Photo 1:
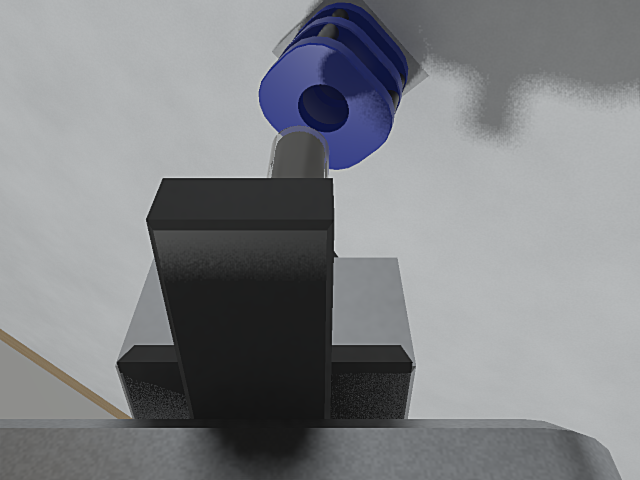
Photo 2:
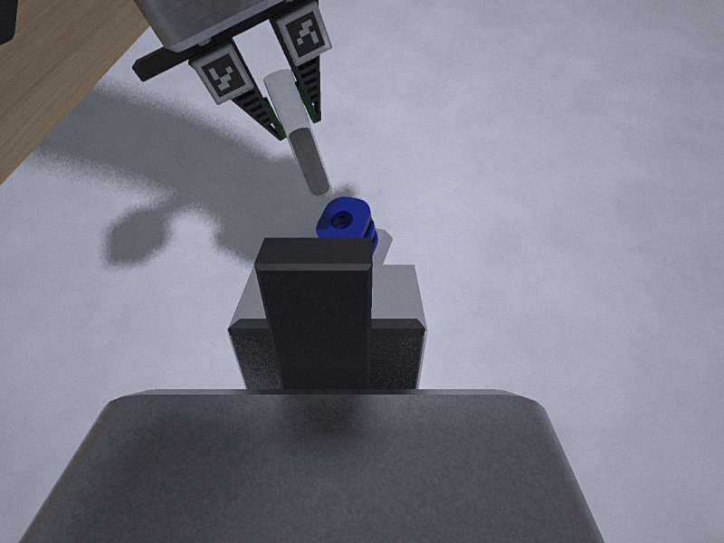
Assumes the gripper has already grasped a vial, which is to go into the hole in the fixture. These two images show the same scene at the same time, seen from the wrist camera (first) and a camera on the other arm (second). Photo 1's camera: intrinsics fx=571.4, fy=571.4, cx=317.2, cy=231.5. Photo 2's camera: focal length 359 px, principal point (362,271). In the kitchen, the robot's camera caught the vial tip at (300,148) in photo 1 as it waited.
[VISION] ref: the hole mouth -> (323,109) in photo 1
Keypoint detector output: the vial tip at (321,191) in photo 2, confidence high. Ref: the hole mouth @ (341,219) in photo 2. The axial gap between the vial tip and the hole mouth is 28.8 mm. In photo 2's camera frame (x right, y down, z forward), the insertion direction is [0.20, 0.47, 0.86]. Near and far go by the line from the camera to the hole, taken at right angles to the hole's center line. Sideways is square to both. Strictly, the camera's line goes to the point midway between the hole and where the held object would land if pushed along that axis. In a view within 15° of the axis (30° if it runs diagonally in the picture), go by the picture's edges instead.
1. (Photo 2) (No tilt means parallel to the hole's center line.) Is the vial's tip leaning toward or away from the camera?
It's leaning toward the camera.
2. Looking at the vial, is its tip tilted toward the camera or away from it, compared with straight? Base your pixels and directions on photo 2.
toward
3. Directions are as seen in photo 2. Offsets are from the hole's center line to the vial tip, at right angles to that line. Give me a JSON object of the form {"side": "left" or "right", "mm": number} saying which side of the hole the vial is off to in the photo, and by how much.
{"side": "left", "mm": 4.6}
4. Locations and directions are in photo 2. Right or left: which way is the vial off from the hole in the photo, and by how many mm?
Left, 4.6 mm
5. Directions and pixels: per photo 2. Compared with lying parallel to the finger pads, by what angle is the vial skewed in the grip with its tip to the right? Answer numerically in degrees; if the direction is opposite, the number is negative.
-5
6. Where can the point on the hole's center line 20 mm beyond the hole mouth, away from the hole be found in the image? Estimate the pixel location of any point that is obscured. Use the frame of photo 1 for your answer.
(303,145)
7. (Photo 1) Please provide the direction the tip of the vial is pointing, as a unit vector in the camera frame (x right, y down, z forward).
[0.03, -0.68, 0.74]
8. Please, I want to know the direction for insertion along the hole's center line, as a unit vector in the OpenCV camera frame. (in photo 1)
[0.25, -0.62, 0.75]
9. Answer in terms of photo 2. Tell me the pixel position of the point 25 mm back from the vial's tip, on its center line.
(306,152)
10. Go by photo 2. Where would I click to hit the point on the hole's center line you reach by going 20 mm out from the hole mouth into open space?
(333,199)
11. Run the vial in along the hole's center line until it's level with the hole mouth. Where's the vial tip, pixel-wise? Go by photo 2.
(334,221)
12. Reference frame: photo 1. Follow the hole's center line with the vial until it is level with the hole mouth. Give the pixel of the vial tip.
(329,94)
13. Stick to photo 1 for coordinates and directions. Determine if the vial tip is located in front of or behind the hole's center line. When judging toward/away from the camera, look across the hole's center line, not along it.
in front
